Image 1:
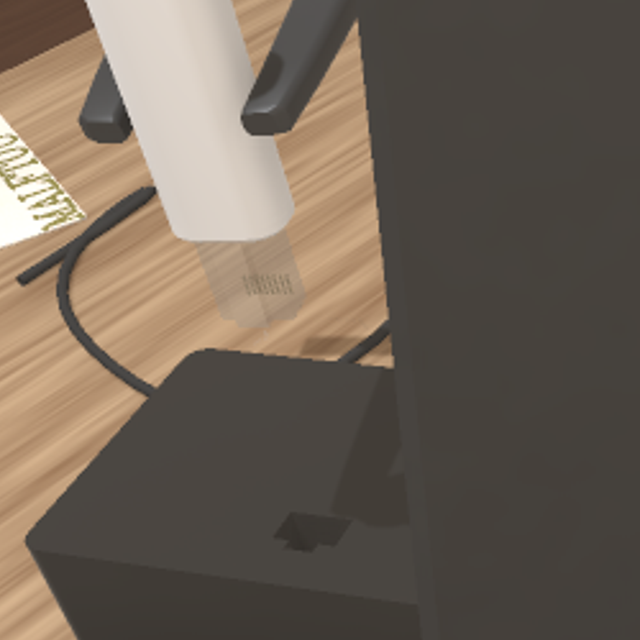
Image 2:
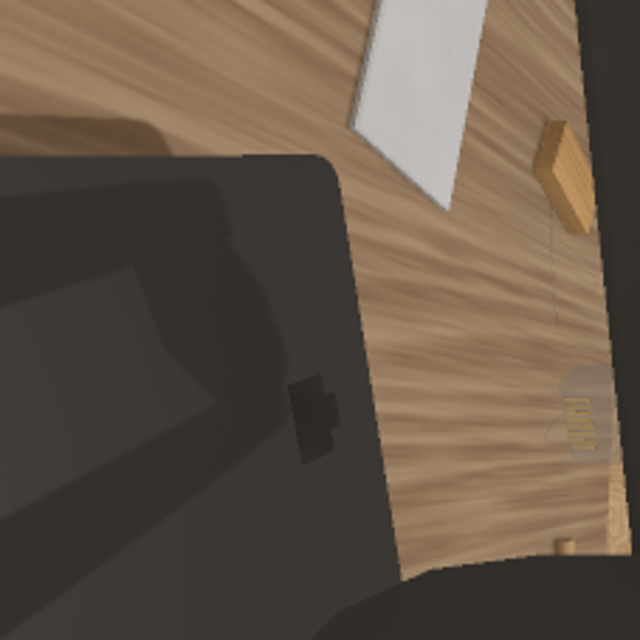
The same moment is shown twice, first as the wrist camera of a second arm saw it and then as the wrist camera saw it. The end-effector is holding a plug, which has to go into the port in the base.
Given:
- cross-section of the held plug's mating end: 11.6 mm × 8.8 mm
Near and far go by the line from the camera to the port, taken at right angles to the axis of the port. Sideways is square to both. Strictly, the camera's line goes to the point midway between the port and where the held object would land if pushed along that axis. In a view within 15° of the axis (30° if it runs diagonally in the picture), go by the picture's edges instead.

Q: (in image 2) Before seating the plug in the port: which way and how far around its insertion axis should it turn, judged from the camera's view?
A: clockwise 9.3°

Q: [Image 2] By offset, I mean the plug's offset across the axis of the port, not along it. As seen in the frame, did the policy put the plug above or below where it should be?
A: Above

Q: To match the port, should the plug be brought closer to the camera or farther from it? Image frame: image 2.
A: Farther

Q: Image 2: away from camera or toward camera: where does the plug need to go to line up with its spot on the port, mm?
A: away from camera, 4.1 mm
